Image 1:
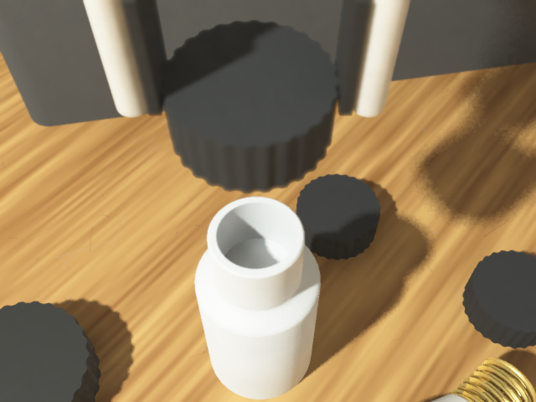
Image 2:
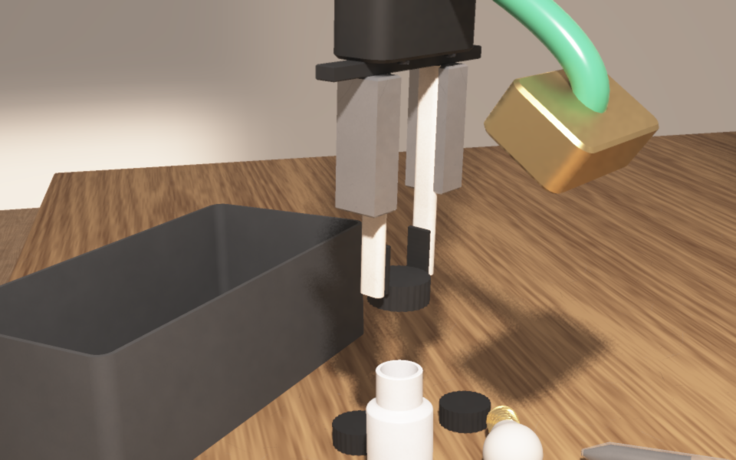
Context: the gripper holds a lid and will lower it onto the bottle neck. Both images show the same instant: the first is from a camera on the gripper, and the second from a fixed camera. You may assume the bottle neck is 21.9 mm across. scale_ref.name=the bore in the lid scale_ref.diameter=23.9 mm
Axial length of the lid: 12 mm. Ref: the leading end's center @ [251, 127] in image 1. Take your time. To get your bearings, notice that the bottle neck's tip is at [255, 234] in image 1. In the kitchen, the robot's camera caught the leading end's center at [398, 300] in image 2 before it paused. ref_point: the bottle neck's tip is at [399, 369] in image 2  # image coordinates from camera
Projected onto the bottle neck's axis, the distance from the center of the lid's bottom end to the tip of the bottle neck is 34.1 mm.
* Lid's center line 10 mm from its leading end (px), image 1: [250, 86]
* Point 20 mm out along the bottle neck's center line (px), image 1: [253, 178]
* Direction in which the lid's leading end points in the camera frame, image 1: [0.00, 0.56, 0.83]
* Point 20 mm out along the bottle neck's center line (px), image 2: [398, 329]
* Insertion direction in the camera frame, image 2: [0.02, 0.96, 0.28]
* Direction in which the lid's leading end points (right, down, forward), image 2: [-0.02, 0.95, 0.30]
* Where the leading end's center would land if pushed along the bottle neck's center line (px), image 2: [399, 369]
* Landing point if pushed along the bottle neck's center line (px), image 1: [256, 233]

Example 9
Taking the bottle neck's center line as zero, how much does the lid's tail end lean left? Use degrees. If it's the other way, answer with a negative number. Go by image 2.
-2

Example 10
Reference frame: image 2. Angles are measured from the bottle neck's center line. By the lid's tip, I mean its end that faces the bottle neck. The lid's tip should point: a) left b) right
b
